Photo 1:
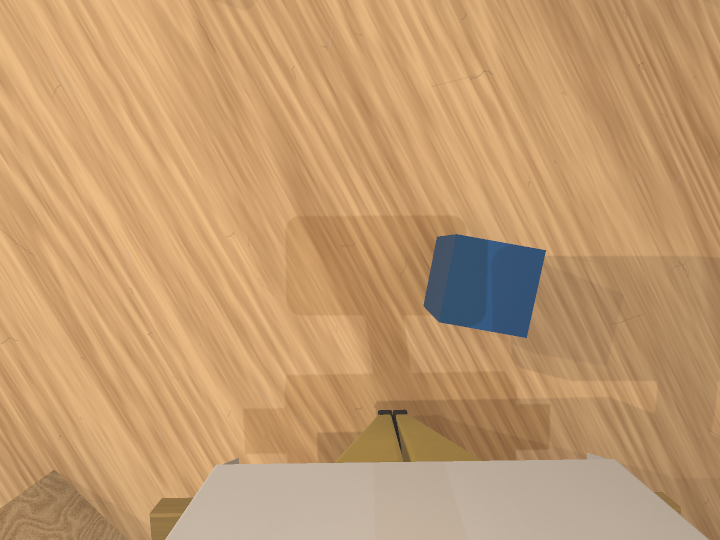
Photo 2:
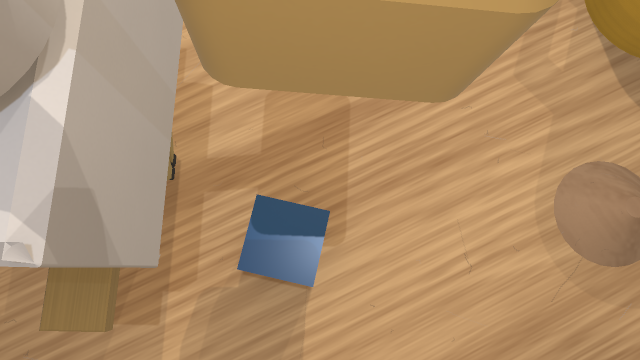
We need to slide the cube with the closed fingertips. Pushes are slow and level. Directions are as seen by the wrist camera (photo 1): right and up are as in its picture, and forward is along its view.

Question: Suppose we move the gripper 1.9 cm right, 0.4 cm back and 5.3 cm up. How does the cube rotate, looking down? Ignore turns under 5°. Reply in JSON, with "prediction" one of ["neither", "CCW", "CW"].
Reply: {"prediction": "CW"}

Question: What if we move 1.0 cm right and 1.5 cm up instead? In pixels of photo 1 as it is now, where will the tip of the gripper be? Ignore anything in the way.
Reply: [416, 385]

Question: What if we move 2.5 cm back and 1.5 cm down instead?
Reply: [399, 499]
